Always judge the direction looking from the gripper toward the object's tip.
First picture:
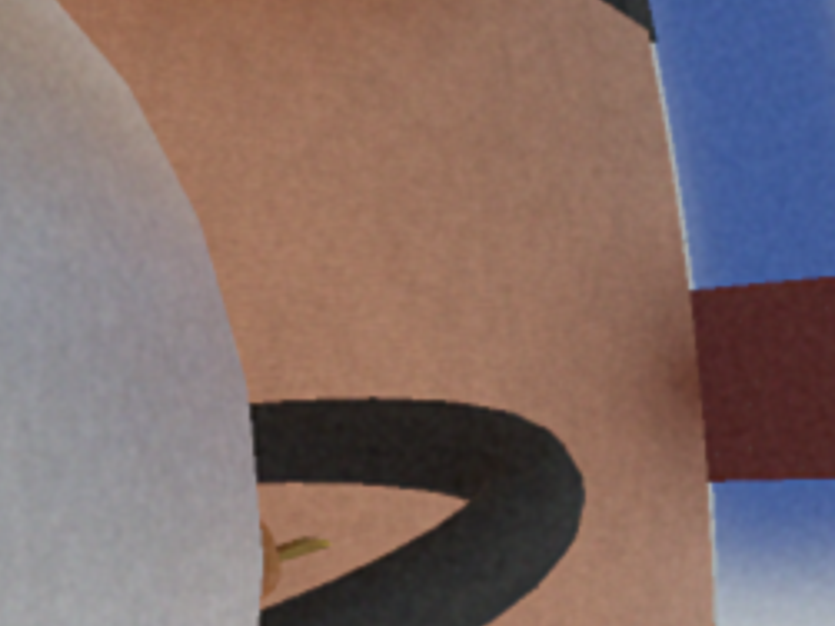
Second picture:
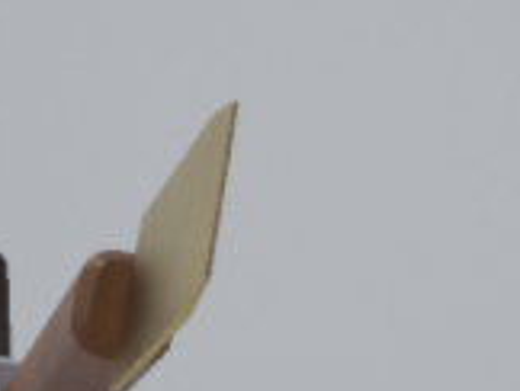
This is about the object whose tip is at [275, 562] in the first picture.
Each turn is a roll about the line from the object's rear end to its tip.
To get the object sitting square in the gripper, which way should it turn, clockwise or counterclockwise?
clockwise
